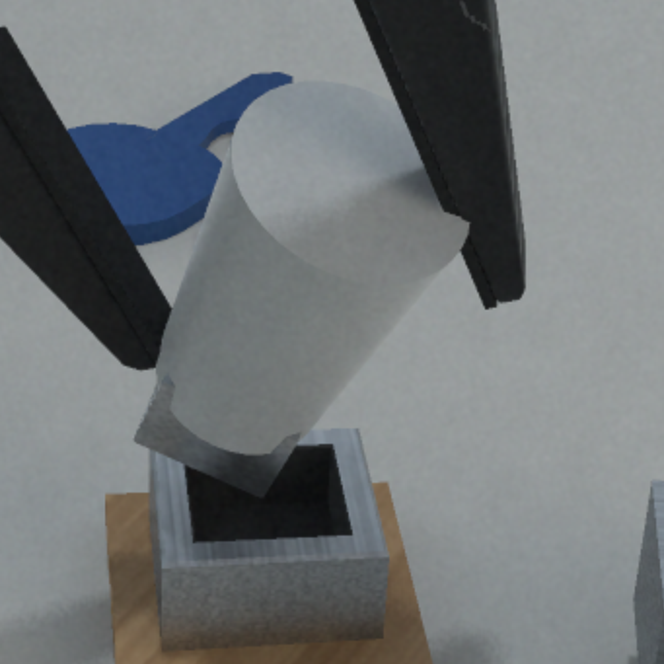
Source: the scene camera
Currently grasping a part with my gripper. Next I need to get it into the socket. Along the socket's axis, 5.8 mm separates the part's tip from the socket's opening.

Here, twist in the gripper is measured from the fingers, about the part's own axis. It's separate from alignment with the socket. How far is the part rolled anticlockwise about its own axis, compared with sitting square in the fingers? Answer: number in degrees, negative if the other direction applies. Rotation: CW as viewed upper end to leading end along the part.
-12
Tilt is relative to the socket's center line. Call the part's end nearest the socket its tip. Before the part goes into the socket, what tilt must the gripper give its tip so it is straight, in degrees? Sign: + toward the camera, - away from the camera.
+19°
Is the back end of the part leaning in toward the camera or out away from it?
toward
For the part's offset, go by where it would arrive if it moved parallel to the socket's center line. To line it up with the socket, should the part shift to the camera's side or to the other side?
the camera's side
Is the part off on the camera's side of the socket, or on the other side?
the other side
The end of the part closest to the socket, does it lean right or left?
It leans left.
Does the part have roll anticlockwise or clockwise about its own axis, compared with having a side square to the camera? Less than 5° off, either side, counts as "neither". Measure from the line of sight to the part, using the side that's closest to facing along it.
anticlockwise
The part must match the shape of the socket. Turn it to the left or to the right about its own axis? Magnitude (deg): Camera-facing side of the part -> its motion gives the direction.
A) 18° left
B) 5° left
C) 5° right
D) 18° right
D
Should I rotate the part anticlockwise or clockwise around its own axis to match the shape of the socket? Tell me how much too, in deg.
18° anticlockwise
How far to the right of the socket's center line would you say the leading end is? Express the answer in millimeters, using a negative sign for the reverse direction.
-5
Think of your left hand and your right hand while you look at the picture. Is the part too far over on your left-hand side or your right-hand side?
It's too far over on the left-hand side.
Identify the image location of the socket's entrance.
[265, 491]
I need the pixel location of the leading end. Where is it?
[216, 421]
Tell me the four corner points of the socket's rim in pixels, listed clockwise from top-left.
[184, 451], [330, 445], [349, 533], [195, 541]
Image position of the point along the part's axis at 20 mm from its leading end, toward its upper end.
[290, 290]
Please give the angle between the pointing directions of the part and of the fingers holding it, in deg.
40
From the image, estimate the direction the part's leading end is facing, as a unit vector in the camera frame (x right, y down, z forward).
[-0.42, 0.58, 0.70]
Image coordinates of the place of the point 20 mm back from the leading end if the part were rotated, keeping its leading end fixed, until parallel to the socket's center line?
[220, 231]
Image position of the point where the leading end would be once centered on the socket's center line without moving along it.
[267, 440]
